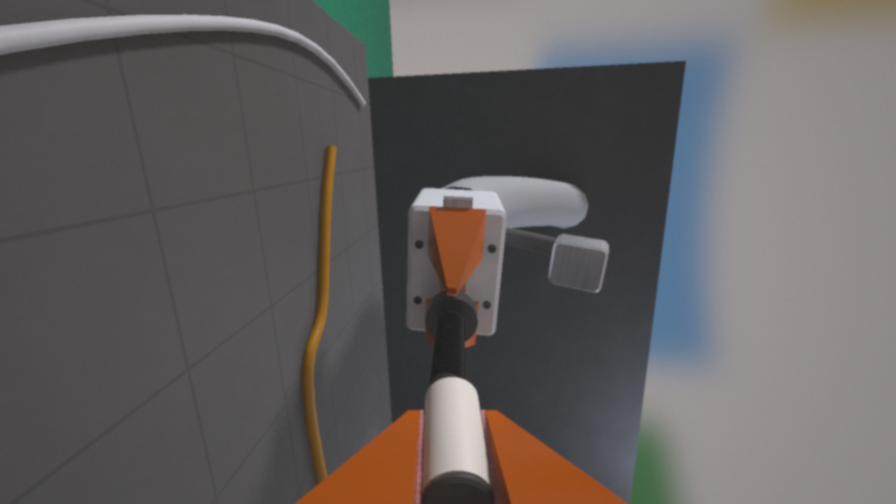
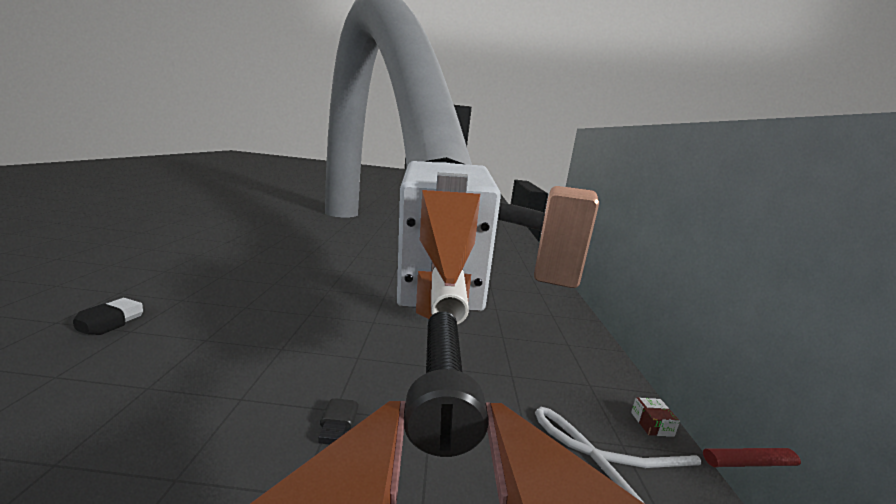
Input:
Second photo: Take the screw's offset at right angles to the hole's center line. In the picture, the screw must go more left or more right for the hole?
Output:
More right

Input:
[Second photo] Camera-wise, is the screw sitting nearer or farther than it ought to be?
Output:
farther

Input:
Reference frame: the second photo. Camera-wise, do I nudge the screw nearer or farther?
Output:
nearer

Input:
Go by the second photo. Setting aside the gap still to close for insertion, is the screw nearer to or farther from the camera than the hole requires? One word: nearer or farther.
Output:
farther

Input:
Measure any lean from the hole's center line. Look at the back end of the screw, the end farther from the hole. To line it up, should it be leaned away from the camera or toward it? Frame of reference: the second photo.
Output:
Away
